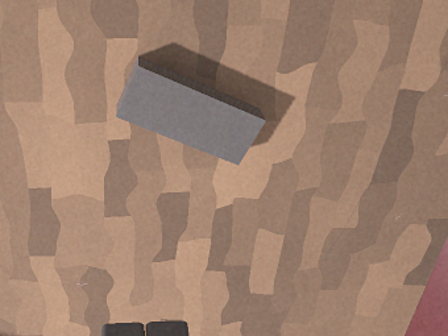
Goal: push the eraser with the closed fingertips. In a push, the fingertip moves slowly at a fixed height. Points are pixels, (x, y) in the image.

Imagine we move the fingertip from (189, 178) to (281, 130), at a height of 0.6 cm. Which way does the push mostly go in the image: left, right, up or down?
right

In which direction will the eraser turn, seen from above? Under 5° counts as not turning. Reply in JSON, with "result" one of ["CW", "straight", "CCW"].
{"result": "CCW"}
